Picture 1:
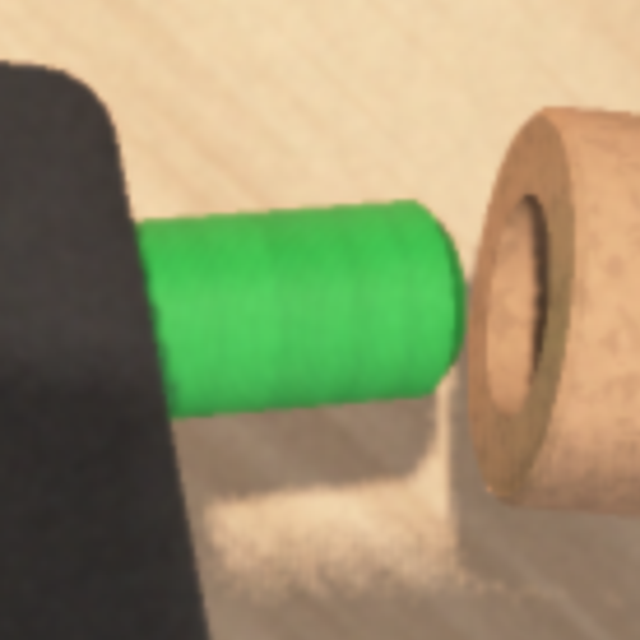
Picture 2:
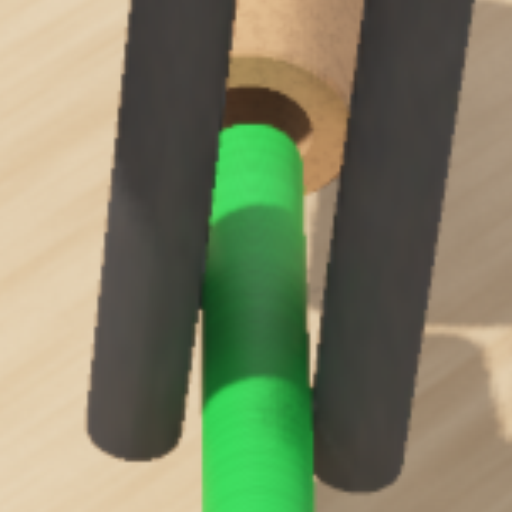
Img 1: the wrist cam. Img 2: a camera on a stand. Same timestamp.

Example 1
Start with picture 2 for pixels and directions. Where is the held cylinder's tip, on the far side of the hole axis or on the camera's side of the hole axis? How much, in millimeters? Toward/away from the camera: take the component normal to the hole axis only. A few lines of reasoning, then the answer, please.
Picture 2: tip at (251, 161), hole at (254, 129)
Picture 1: tip at (437, 296), hole at (517, 306)
Let g be the gap along the axis, d the offset away from picture 2's camera, and s the offset to the right in picture 2
s ≈ 0.1 mm
In picture 2 it looks 2.6 mm out along the axis: 0.68 g + 0.73 d = 2.6
In picture 1 it looks 3.3 mm out along the axis: 0.97 g + 0.23 d + 0.11 s = 3.3
Solving: g = 3.3 mm, d = 0.5 mm
So: 0.5 mm to the far side

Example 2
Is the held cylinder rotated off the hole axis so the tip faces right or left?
Left

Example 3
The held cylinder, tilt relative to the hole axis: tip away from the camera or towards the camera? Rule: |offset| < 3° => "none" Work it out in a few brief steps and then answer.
If it were straight, the held cylinder would be seen about 43° from end-on
It's seen about 32° from end-on
Its tail end leans 43 - 32 = 11° towards the camera, so its tip points away from the camera
So: Away
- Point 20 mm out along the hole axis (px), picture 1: (40, 266)
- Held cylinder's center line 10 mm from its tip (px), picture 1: (207, 315)
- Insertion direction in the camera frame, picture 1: [1.00, 0.08, 0.05]
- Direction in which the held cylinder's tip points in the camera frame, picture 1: [0.98, -0.09, 0.19]
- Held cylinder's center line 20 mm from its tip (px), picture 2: (254, 298)
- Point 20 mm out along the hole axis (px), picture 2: (231, 302)
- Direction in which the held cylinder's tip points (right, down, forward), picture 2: [0.06, -0.43, 0.90]
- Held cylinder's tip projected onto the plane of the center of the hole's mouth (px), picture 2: (255, 134)
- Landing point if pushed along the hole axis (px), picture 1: (514, 303)
